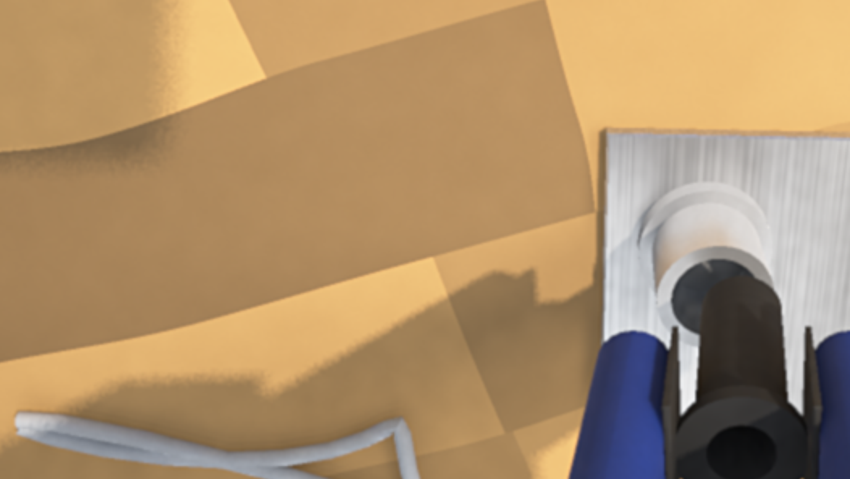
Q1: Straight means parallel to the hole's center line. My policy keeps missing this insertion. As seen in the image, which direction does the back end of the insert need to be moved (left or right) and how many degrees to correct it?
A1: Right, 8 degrees
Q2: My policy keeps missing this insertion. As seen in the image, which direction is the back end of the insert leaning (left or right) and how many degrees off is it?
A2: Left, 8 degrees
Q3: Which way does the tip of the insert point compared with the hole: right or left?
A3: Right
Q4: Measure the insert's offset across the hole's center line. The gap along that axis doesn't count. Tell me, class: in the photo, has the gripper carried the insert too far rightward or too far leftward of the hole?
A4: It has carried it too far rightward.
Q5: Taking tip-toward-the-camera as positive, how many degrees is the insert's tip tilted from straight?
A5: -2 degrees
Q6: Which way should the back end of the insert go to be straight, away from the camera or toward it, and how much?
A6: Away from the camera, 2 degrees.
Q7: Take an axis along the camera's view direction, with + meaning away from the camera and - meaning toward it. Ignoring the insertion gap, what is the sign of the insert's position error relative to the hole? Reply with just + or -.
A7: +
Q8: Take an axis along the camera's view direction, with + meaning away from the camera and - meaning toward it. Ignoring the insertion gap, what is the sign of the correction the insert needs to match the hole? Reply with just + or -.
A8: -
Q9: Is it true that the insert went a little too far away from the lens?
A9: Yes
